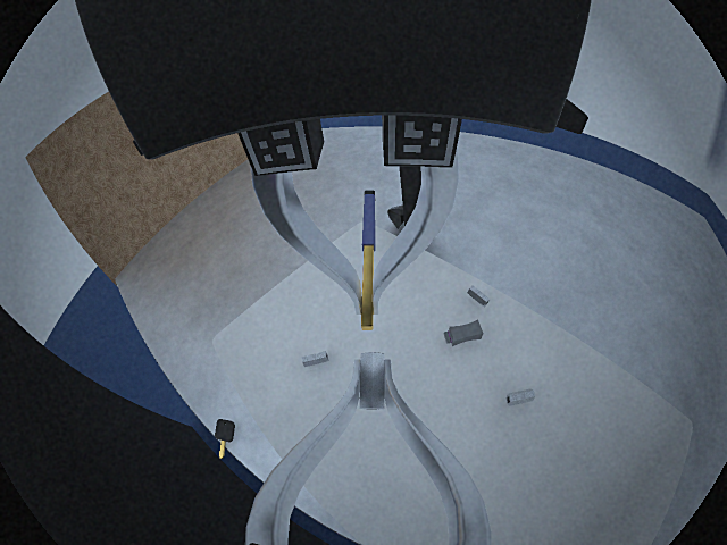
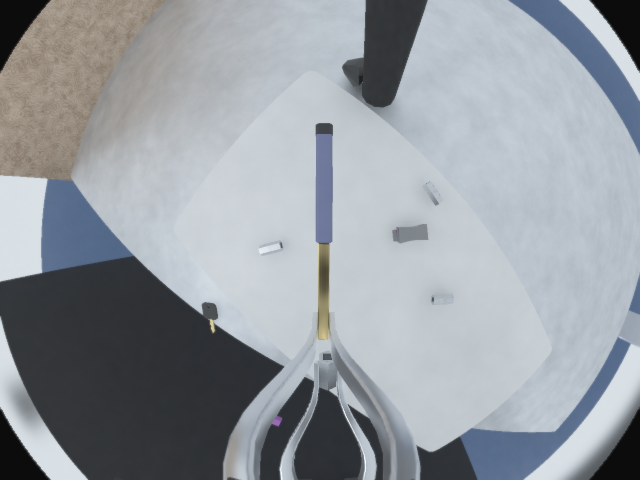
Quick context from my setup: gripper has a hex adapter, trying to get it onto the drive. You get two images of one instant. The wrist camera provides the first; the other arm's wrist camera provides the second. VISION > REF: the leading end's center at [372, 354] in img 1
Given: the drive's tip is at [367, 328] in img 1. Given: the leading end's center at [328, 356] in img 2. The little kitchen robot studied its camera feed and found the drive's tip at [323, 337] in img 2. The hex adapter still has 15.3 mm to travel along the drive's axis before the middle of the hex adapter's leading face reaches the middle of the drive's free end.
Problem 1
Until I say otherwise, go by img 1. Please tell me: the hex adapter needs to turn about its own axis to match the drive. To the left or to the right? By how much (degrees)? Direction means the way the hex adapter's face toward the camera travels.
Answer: left, 1.4°
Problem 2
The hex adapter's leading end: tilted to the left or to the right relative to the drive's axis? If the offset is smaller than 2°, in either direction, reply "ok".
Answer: ok
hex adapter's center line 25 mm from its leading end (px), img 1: [372, 402]
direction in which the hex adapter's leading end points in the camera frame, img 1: [0.02, -0.84, 0.55]
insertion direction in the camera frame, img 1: [0.03, -0.79, 0.62]
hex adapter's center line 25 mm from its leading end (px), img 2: [327, 380]
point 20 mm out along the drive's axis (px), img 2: [323, 362]
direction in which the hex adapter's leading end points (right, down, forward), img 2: [0.00, -0.98, -0.22]
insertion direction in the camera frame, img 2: [0.00, -0.99, -0.14]
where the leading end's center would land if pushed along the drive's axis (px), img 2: [328, 337]
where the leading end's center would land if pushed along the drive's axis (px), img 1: [372, 328]
